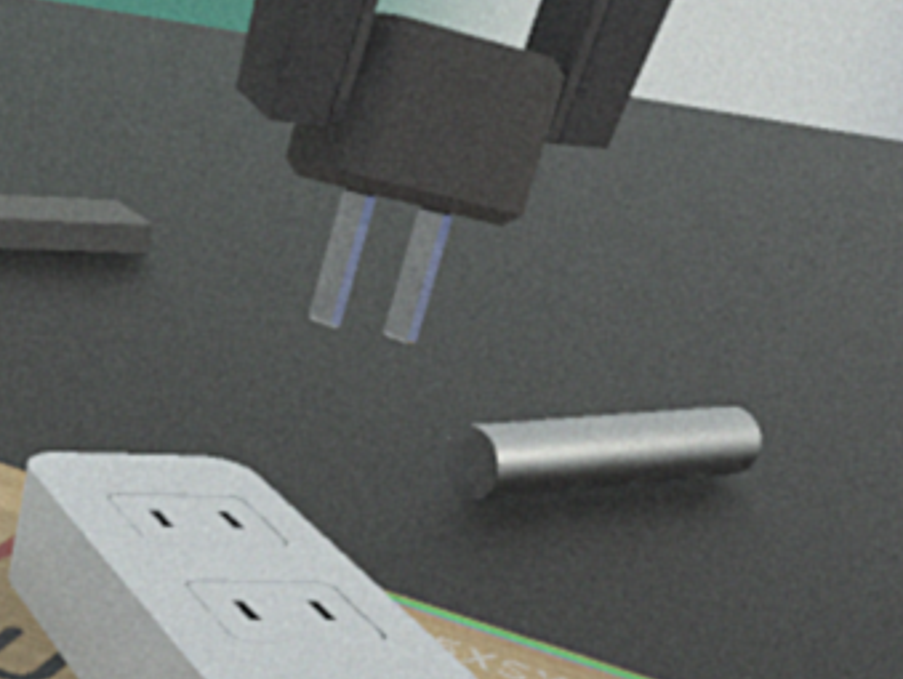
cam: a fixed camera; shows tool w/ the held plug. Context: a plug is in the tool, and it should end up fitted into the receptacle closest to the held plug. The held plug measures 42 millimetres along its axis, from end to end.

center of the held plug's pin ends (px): (361, 331)
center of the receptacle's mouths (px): (284, 610)
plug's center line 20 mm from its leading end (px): (400, 193)
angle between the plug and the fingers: 19.2 deg
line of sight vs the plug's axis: 86.2 deg
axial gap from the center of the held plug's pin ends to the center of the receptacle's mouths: 45.9 mm
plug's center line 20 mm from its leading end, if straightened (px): (393, 194)
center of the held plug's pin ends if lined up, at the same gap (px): (350, 323)
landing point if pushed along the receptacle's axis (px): (294, 619)

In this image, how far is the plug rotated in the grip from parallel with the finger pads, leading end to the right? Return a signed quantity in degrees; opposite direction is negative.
-8.3

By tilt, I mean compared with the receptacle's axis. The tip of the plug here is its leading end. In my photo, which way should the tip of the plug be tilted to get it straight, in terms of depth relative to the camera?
Away from the camera

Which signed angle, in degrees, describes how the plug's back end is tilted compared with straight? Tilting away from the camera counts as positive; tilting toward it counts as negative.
+11.4°

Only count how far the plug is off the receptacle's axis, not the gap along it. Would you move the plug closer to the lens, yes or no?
No

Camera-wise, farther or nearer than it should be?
Nearer

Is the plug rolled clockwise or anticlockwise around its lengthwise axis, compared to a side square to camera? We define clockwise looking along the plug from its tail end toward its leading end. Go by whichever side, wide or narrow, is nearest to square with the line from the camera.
anticlockwise

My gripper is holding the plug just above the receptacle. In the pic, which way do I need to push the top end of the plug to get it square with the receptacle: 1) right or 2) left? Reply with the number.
2

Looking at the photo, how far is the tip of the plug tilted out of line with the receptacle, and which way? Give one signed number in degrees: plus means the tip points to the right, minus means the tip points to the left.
-2.8°
